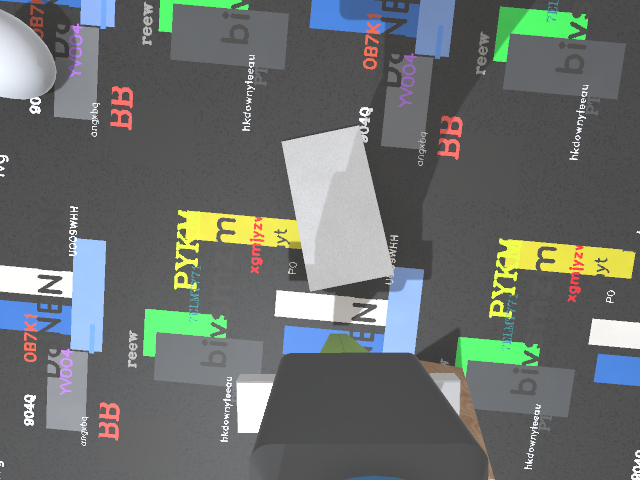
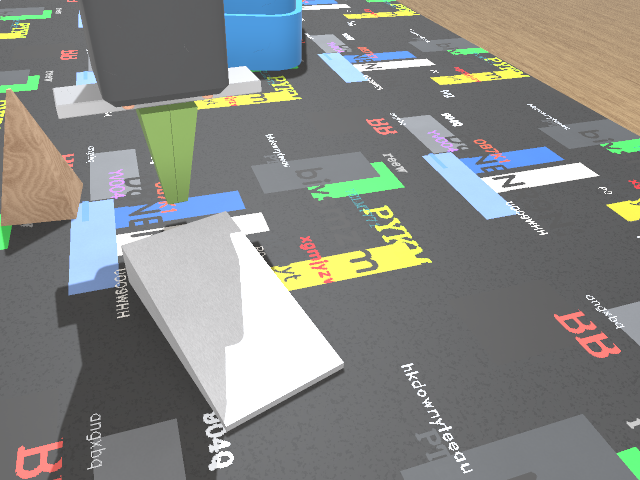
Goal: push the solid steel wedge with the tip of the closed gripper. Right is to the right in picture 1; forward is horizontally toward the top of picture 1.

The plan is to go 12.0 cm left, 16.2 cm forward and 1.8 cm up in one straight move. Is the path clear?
No
